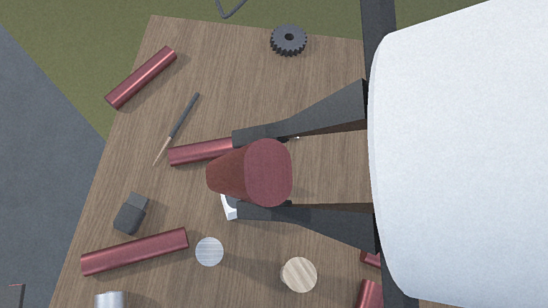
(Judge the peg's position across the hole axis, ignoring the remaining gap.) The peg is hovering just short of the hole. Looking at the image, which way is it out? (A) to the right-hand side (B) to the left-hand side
B

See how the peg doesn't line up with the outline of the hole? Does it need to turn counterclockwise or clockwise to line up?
counterclockwise

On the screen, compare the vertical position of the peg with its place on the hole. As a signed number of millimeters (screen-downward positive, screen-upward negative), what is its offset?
+7.5 mm

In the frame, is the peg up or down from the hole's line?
It's down from the line in the frame.

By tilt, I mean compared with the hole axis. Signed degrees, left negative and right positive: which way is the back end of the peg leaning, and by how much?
+11°

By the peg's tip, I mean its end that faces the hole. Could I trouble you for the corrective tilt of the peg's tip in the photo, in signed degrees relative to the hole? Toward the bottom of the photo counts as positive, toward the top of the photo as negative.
+18°
